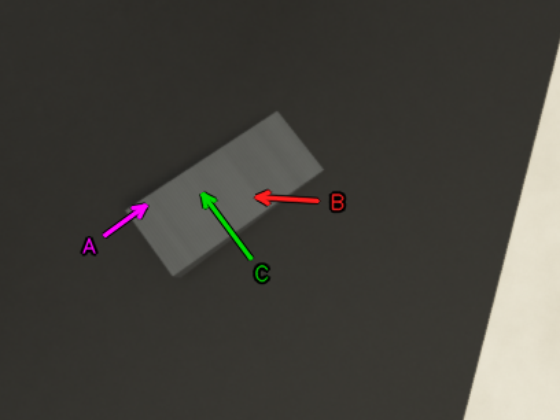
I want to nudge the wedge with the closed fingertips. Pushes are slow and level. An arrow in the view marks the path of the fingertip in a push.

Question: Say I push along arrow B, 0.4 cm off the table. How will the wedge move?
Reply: It slides, and turns counterclockwise by about 15° (seen from above).
